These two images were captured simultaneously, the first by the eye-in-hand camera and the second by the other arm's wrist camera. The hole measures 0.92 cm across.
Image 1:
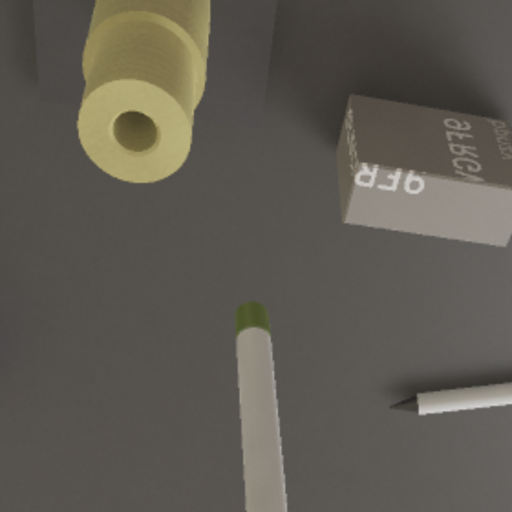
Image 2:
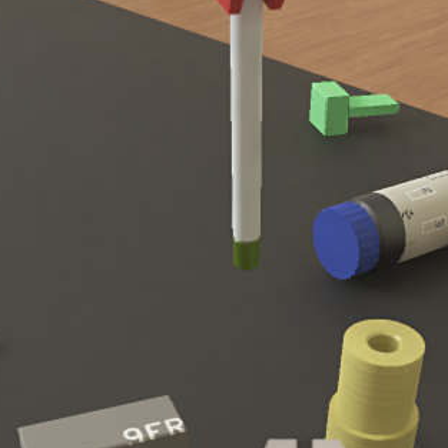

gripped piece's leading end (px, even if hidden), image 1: (251, 312)
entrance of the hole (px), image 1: (134, 133)
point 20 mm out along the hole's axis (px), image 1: (126, 188)
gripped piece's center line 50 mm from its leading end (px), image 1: (263, 470)
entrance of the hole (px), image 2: (384, 341)
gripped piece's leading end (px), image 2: (246, 264)
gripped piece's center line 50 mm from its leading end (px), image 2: (246, 99)
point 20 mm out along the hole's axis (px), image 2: (393, 281)
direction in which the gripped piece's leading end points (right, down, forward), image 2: [-0.04, 0.74, 0.67]
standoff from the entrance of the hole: 12.3 mm
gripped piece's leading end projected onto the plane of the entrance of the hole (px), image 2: (245, 300)
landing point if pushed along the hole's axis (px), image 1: (251, 278)
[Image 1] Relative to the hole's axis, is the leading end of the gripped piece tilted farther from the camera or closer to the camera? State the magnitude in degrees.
farther, 3°
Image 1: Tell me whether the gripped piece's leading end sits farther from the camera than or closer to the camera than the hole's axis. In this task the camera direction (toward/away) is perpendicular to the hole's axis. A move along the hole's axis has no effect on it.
farther
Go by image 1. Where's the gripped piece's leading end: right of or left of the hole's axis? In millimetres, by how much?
right, 27.9 mm
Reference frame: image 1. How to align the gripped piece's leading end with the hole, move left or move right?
left
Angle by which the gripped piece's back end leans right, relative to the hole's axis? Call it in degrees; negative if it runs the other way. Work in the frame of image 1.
3
